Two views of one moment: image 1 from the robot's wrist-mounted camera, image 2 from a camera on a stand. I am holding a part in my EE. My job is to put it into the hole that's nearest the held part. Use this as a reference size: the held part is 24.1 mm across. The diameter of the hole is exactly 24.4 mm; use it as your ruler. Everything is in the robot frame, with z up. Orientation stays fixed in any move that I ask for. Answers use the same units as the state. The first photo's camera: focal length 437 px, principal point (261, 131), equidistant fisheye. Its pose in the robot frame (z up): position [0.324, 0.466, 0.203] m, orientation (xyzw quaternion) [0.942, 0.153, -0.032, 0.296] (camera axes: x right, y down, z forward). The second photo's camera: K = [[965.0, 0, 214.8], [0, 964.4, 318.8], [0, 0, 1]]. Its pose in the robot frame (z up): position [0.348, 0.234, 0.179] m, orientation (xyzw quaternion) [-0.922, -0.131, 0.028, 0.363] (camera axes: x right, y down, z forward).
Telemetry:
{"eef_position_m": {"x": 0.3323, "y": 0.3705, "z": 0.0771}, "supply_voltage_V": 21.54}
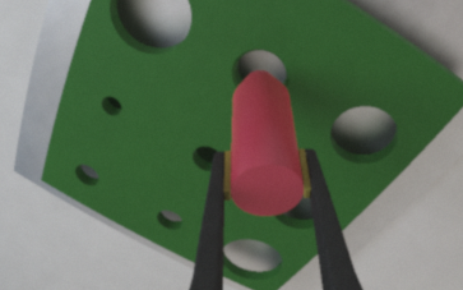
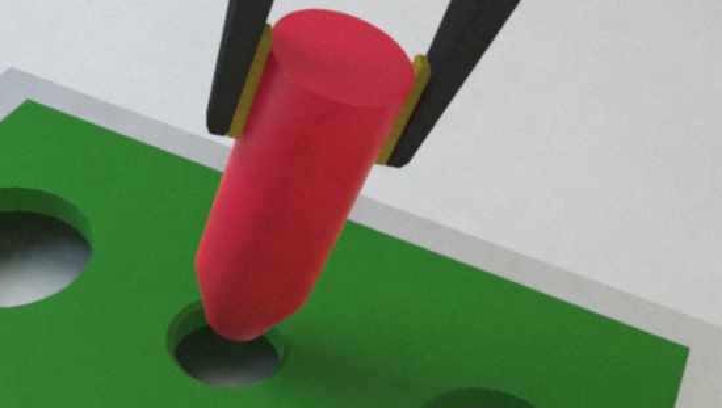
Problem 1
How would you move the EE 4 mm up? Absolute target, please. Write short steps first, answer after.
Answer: Now at {"x": 0.3323, "y": 0.3705, "z": 0.0771}
Move by {"x": 0.0000, "y": 0.0000, "z": 0.0040}
x: 0.3323 + 0.0000 = 0.3323
y: 0.3705 + 0.0000 = 0.3705
z: 0.0771 + 0.0040 = 0.0811
So: {"x": 0.3323, "y": 0.3705, "z": 0.0811}
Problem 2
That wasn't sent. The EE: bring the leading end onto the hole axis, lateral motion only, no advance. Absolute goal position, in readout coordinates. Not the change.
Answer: {"x": 0.3312, "y": 0.3700, "z": 0.0771}
